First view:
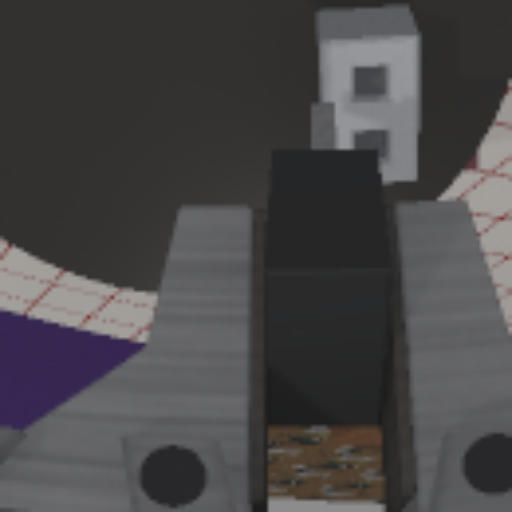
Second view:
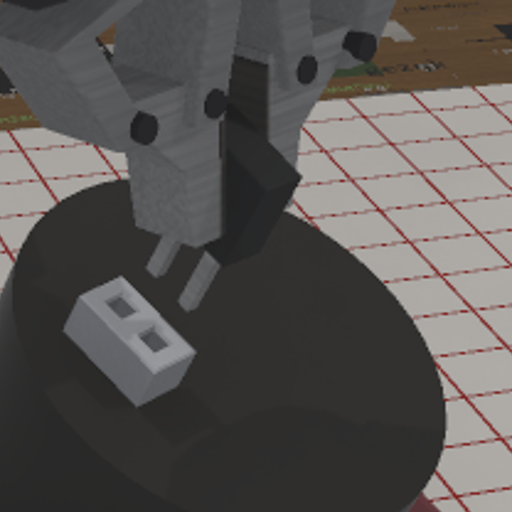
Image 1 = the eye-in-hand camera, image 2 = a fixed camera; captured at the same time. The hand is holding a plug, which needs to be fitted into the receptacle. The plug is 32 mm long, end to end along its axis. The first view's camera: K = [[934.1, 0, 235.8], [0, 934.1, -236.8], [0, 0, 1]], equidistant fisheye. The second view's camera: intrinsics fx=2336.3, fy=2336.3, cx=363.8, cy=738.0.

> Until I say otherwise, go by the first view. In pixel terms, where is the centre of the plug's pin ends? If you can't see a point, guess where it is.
(322, 146)

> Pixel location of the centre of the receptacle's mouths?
(371, 115)

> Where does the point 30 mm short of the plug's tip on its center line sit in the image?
(325, 337)

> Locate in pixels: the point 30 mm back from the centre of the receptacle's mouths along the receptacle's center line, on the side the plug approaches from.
(406, 285)

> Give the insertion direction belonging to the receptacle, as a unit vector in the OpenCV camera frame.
[0.04, -0.12, 0.99]

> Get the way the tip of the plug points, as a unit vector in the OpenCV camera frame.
[0.07, -0.12, 0.99]

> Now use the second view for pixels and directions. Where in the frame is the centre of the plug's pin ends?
(171, 287)

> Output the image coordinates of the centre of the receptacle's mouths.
(138, 322)

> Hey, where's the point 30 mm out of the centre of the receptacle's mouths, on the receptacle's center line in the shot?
(204, 194)

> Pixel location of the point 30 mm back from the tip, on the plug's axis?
(243, 155)

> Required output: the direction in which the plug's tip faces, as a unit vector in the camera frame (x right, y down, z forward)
[-0.43, 0.55, 0.71]

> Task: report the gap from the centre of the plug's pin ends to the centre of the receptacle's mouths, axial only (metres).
0.0055 m

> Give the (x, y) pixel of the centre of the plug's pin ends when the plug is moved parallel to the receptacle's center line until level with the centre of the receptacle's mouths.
(159, 310)

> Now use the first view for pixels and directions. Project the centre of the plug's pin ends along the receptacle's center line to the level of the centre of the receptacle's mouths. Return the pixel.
(319, 121)

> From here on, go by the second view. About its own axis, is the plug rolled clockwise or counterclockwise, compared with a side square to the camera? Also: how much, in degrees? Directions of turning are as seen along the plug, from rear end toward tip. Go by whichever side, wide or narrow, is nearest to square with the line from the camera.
clockwise, 26°

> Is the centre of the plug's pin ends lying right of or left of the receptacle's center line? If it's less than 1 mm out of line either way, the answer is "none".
right

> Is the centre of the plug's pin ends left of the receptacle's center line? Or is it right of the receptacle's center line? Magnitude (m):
right, 0.0021 m

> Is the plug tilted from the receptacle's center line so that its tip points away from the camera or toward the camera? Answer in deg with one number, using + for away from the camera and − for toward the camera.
-2

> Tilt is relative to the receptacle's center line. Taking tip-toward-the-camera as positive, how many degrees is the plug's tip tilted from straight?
2 degrees

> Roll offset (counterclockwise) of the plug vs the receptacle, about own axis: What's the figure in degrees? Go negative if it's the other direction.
-2

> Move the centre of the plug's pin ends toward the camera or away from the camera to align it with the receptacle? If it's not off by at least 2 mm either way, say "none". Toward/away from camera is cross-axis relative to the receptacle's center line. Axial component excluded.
toward

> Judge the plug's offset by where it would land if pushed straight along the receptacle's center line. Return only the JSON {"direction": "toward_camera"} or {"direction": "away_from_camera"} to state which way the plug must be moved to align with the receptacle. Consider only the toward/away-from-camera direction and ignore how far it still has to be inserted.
{"direction": "toward_camera"}

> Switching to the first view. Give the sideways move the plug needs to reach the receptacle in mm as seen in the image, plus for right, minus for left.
+5.6 mm

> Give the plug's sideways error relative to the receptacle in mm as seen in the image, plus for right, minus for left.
-5.6 mm

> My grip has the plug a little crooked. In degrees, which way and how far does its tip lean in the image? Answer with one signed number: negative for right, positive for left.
-2°

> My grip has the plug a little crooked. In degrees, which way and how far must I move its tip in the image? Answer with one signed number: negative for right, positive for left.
2°
